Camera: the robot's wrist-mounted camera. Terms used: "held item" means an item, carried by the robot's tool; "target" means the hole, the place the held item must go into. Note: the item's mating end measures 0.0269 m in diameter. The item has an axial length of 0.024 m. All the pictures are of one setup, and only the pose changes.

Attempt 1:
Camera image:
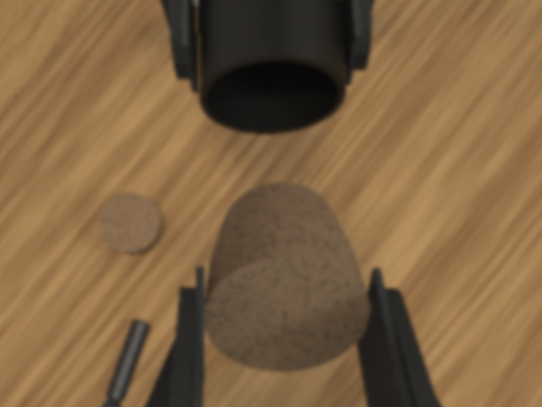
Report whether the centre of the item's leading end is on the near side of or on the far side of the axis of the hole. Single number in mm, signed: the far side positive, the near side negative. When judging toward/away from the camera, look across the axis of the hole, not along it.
-2.6
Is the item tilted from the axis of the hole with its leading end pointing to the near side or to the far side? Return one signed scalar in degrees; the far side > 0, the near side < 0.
31
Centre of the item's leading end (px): (278, 229)
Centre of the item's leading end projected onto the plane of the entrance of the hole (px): (273, 92)

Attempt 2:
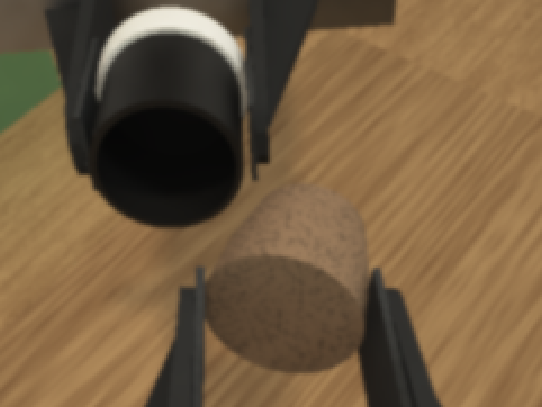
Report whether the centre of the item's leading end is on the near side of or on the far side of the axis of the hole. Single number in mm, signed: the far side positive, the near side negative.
7.9
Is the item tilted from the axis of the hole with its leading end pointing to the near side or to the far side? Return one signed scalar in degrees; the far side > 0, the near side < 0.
2
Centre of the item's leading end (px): (308, 231)
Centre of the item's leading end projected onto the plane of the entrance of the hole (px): (304, 198)

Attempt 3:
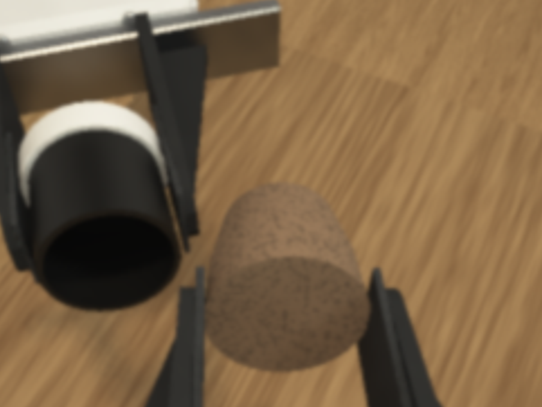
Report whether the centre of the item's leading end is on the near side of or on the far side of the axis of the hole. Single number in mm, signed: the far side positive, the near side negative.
-5.6
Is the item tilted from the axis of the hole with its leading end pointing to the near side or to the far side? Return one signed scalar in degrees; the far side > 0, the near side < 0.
7
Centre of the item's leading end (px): (278, 229)
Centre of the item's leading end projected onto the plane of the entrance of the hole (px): (267, 201)

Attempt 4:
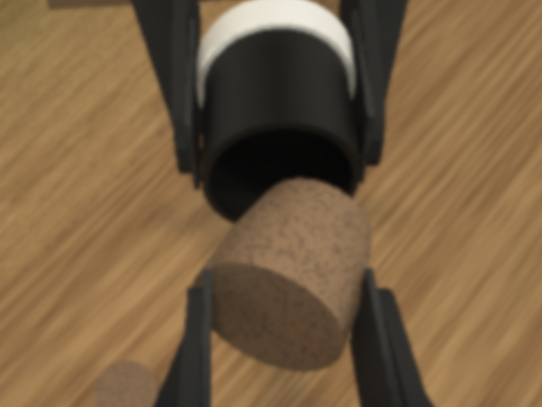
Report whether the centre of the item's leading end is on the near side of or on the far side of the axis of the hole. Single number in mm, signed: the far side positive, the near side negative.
4.3
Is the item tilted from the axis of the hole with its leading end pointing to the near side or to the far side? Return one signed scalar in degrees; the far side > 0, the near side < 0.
6
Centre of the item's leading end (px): (316, 224)
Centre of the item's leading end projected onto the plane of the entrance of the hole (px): (313, 195)

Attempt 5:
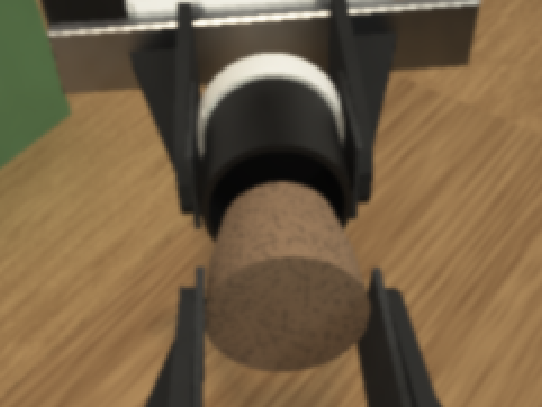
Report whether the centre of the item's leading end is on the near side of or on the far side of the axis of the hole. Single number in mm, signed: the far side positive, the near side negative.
0.0
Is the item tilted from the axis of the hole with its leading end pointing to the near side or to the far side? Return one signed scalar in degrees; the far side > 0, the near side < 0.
0
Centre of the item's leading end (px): (278, 229)
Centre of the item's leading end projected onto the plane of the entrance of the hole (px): (276, 210)

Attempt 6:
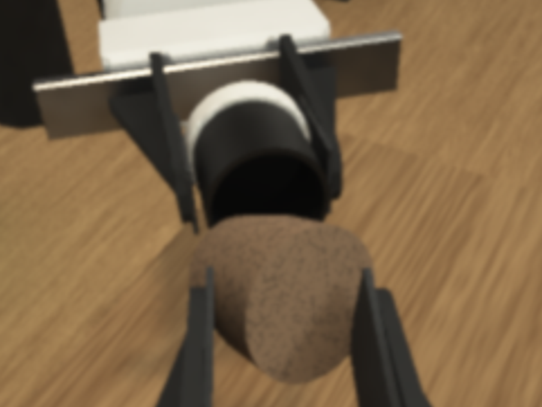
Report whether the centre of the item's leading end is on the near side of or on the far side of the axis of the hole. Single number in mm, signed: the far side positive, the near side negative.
-7.8
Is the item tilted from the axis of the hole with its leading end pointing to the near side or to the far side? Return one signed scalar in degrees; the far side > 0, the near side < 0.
10
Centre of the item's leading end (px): (236, 271)
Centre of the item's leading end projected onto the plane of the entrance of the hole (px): (215, 194)

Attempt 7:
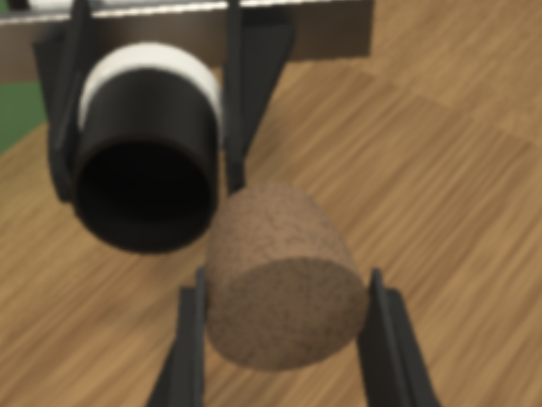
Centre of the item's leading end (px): (266, 229)
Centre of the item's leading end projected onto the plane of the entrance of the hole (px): (264, 200)

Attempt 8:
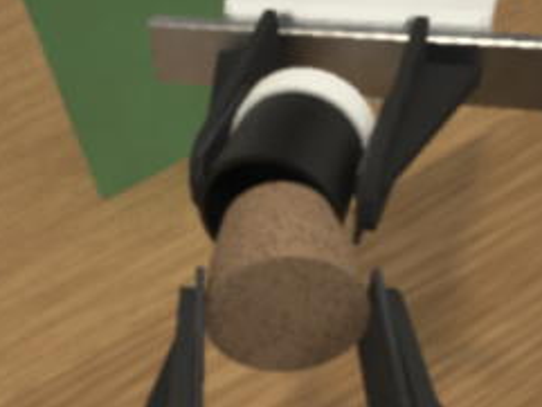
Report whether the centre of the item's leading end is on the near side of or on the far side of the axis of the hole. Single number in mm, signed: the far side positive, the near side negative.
-4.4
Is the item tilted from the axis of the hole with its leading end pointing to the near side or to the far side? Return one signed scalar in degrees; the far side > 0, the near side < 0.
6
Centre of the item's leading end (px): (278, 229)
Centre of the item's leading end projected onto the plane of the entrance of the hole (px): (287, 210)
